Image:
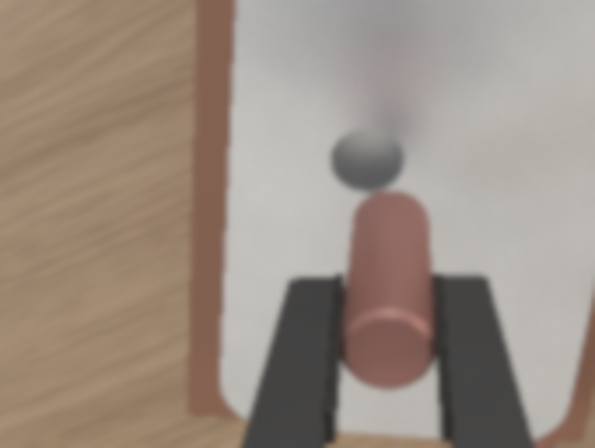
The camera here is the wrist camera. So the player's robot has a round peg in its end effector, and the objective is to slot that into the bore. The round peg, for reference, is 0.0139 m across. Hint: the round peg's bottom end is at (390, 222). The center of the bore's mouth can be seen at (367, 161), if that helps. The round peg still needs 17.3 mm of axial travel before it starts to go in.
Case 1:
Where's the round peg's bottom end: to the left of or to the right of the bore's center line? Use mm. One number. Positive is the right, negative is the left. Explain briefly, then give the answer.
Tip at (390, 222), bore at (367, 161)
Gap along the axis ≈ 17.3 mm
Pushed straight in, it lands at (390, 174)
Its miss has a component of 23.3 px to the right
Scale that way ≈ 5.19 px/mm
Offset = 23.3 / 5.19 = 4.5 mm
=> 4.5
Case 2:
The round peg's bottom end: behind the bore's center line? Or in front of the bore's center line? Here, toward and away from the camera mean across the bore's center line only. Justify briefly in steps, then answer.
Tip at (390, 222), bore at (367, 161)
Gap along the axis ≈ 17.3 mm
Pushed straight in, it lands at (390, 174)
Its miss has a component of 12.1 px away from the viewer
Scale that way ≈ 4.53 px/mm
Offset = 12.1 / 4.53 = 2.7 mm
=> behind
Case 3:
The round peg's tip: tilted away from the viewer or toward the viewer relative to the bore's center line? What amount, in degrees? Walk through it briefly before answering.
If it were straight, the round peg would be seen about 32° from end-on
It's seen about 28° from end-on
Its back end leans 32 - 28 = 4° toward the viewer, so its tip points away from the viewer
=> 4° away
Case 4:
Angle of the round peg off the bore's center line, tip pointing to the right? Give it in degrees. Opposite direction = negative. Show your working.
Tip at (390, 222)
30 mm back along its center line: (388, 315)
If it were straight, that would be at (391, 328)
The difference has a component of 3.4 px to the left
At about 6.57 px/mm, that's 3.4 / 6.57 = 0.5 mm
Its back end leans asin(0.5 / 30) = 1° that way, so its tip points to the right
=> 1
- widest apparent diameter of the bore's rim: 75 px
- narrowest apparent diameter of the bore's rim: 65 px
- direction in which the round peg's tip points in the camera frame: [0.00, -0.35, 0.94]
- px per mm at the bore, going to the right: 5.2
